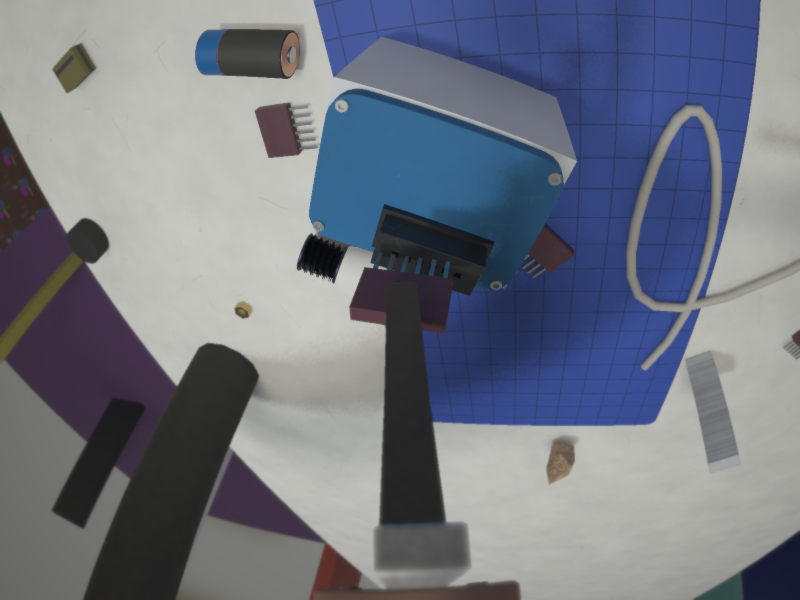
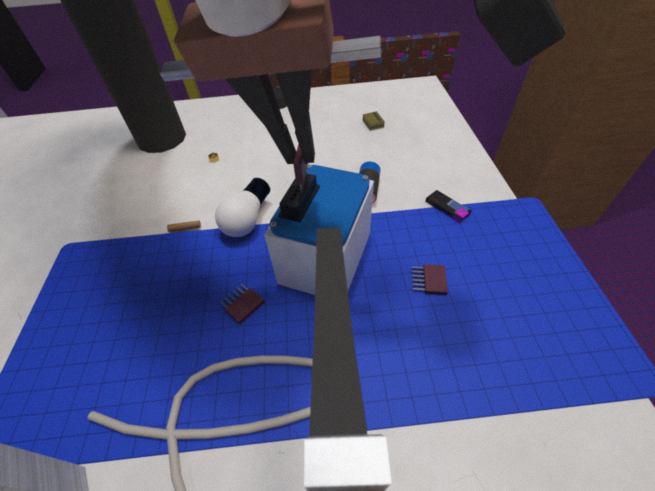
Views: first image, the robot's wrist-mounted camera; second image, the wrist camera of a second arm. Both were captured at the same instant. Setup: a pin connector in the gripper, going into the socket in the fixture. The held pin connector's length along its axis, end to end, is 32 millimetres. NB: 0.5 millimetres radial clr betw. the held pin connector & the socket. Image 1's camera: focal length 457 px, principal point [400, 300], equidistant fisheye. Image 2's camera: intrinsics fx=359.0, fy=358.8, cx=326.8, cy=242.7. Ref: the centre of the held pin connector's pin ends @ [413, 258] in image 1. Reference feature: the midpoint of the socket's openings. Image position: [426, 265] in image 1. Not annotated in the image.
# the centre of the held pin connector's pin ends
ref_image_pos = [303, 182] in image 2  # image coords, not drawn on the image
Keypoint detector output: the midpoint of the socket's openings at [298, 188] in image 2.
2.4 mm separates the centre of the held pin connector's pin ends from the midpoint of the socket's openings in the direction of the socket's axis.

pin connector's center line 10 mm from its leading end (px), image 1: [409, 276]
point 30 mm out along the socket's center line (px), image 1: [413, 322]
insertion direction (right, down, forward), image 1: [0.19, -0.69, 0.70]
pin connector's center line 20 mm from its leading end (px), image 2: [301, 163]
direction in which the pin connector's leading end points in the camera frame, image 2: [0.04, 0.64, 0.77]
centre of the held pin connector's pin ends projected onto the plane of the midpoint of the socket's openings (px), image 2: [304, 185]
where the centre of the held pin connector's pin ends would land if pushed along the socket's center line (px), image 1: [414, 254]
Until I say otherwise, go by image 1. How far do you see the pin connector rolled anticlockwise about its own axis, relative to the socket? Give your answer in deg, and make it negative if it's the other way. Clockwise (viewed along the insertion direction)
14
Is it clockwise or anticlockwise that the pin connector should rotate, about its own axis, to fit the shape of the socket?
clockwise
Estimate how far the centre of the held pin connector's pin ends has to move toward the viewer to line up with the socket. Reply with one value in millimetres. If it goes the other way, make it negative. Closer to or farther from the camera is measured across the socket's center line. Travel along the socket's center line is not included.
-3.8
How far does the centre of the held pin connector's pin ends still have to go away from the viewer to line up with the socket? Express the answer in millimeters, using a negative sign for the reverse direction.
3.8
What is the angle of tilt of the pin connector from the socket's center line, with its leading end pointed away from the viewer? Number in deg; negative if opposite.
0
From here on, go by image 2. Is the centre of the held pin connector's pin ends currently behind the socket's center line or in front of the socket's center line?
behind
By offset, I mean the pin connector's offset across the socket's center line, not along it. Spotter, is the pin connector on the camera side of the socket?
No
